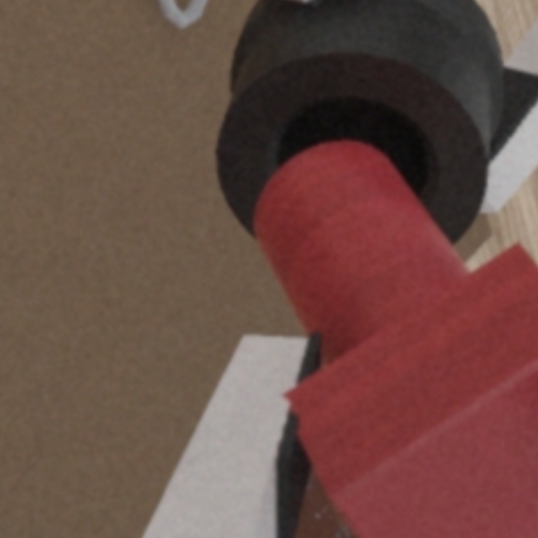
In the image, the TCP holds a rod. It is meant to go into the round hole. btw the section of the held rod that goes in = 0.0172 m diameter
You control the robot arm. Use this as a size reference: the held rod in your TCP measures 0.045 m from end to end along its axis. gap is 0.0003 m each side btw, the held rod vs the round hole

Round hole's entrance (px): (351, 170)
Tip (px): (328, 207)
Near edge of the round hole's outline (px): (364, 107)
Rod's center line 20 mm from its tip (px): (396, 317)
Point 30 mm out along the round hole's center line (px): (317, 350)
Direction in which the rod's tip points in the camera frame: [-0.43, -0.41, 0.81]
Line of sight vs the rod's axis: 40.4°
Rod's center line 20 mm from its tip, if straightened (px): (302, 330)
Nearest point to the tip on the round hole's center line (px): (344, 206)
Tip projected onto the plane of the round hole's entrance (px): (335, 171)
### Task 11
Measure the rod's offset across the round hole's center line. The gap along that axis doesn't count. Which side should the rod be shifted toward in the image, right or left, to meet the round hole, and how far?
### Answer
Right, 2 mm
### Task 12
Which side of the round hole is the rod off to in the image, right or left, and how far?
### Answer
Left, 2 mm
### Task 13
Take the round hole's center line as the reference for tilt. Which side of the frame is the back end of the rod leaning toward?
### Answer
Right
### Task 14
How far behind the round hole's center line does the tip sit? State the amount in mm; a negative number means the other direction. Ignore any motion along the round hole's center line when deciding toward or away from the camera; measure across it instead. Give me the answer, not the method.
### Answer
1
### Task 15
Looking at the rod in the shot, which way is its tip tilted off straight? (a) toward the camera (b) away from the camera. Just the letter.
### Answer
b
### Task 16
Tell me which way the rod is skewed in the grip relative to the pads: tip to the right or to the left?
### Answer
Left
